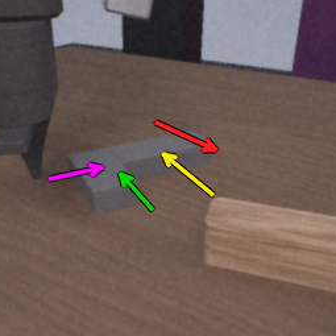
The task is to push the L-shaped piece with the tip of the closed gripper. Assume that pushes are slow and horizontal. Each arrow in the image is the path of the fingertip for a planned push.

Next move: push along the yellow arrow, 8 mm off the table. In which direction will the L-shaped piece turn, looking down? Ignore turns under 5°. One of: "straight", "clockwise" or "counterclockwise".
counterclockwise
